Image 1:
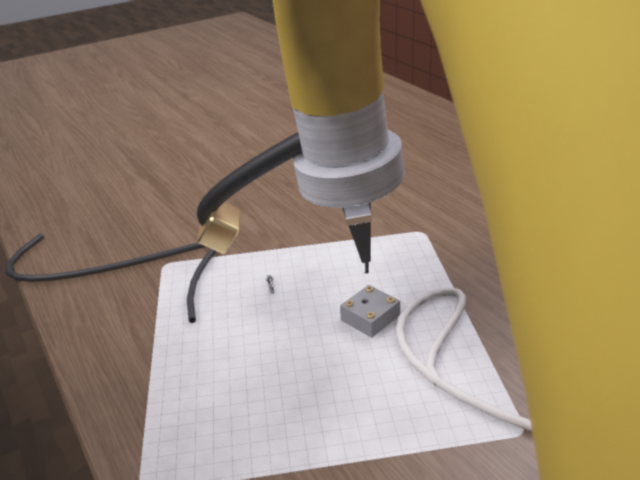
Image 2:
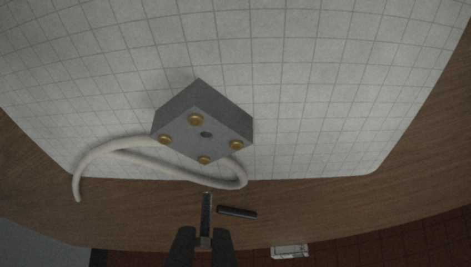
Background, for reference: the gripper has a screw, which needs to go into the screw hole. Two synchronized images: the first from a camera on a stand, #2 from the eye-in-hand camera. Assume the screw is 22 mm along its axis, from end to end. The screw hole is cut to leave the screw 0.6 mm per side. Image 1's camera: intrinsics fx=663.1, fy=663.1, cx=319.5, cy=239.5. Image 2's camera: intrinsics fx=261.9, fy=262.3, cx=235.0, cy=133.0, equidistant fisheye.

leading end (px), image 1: (366,272)
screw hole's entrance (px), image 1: (365,301)
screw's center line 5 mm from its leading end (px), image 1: (366,267)
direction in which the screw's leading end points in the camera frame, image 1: [0.06, 0.83, 0.55]
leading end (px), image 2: (207,193)
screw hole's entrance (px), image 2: (205,136)
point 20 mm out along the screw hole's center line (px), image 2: (201,177)
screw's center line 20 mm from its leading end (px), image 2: (204,242)
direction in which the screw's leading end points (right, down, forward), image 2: [0.02, -0.82, 0.57]
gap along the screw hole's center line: 26 mm
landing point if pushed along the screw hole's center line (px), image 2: (211,138)
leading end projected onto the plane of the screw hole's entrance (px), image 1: (367,298)
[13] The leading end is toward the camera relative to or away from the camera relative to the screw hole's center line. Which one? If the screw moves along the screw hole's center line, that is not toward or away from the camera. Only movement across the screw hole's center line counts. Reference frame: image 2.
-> away
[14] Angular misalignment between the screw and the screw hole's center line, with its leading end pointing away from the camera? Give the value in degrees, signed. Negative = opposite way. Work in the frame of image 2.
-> 0
